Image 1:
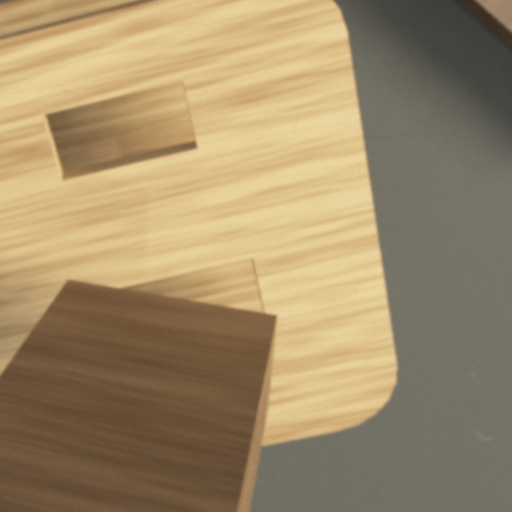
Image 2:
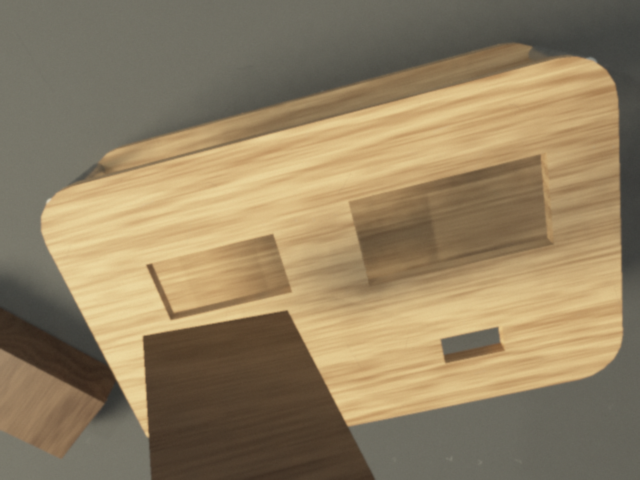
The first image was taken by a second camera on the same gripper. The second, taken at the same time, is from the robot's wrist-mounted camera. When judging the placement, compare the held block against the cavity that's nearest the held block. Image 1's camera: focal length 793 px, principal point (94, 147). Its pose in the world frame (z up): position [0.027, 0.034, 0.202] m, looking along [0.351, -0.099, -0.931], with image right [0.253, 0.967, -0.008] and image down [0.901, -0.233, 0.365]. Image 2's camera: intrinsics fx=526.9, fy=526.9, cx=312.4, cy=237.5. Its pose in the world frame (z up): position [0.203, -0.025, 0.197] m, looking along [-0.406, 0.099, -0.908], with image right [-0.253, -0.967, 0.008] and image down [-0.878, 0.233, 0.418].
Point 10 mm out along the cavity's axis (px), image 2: (214, 294)

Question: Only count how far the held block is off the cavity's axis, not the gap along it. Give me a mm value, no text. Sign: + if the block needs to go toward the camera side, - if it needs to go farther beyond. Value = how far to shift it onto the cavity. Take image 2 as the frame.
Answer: 9.5

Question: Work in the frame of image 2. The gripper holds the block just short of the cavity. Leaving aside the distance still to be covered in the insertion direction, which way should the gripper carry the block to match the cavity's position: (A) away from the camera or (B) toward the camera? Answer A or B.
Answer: B
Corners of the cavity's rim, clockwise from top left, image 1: (68, 299), (253, 258), (270, 339), (92, 376)
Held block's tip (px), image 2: (220, 351)
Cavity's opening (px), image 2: (219, 278)
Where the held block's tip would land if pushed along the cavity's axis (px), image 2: (231, 307)
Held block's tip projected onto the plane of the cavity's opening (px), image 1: (158, 278)
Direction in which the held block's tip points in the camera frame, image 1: [0.31, -0.34, 0.89]
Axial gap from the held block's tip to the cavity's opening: 23.7 mm
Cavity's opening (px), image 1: (170, 319)

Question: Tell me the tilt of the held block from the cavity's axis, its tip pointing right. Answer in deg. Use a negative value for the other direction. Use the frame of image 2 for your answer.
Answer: -17

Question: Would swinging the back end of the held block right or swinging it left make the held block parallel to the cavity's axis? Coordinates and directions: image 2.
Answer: Left
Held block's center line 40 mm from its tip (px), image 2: (248, 455)
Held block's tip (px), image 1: (167, 341)
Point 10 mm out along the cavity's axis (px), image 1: (174, 345)

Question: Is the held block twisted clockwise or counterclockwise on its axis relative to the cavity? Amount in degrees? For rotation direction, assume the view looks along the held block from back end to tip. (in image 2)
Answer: Clockwise, 15 degrees

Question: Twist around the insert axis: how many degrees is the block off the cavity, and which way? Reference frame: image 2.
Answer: 15°, clockwise
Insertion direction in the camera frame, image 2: [-0.01, -0.42, 0.91]
